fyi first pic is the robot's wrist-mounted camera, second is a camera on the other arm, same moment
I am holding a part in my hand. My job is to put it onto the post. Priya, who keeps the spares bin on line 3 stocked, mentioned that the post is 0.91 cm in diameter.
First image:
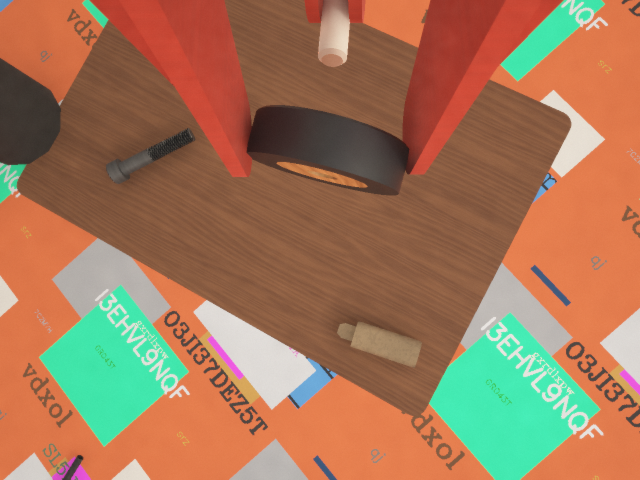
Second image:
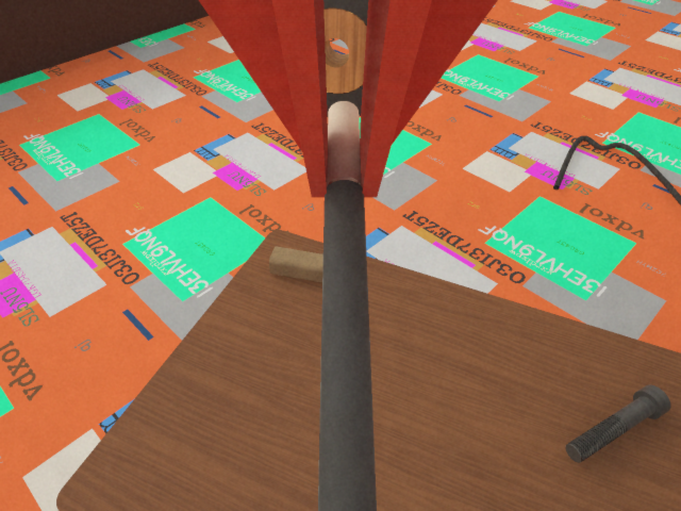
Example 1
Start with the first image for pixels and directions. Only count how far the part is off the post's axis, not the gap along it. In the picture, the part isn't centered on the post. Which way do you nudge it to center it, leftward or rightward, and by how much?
Leftward, 2 mm
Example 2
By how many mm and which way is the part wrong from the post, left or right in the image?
2 mm right
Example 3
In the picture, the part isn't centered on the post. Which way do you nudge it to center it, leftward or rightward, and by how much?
Leftward, 2 mm
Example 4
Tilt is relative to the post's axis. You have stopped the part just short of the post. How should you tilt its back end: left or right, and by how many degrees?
Right, 9.6°
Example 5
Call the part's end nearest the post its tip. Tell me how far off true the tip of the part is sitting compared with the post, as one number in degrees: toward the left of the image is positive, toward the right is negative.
-9.6°
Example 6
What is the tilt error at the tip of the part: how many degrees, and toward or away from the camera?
15.7° toward the camera
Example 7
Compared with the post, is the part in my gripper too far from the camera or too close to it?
It's too close to the camera.
